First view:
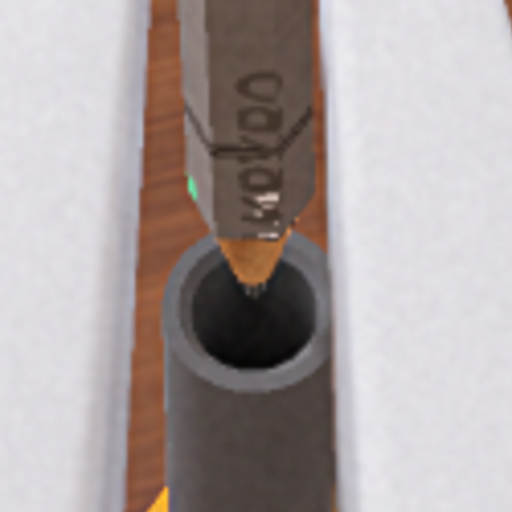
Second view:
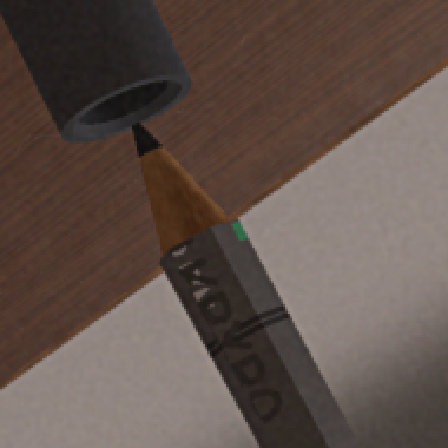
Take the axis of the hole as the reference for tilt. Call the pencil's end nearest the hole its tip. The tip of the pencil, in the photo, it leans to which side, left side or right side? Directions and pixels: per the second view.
left

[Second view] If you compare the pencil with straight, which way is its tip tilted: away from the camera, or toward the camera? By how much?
Toward the camera, 3 degrees

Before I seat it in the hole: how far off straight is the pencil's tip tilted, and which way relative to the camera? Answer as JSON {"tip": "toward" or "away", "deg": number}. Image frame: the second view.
{"tip": "toward", "deg": 3}
